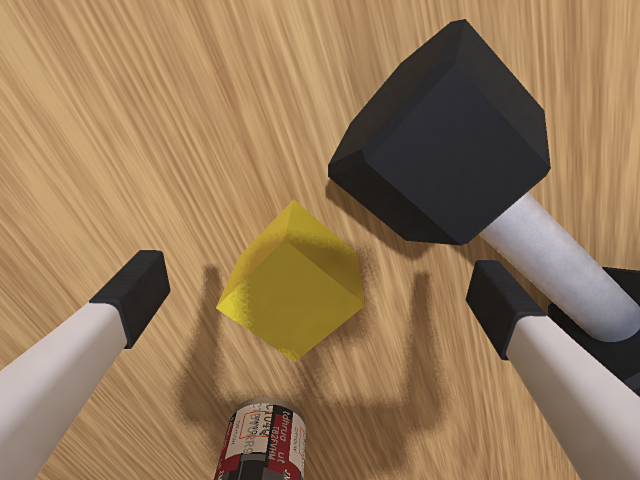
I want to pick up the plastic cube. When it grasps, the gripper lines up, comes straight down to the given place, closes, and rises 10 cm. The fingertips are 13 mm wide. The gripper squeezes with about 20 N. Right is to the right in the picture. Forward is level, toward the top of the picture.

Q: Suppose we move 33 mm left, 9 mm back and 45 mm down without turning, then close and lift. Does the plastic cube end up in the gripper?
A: No

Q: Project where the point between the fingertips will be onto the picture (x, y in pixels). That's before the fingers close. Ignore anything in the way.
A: (245, 238)

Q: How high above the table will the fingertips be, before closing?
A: 21 mm
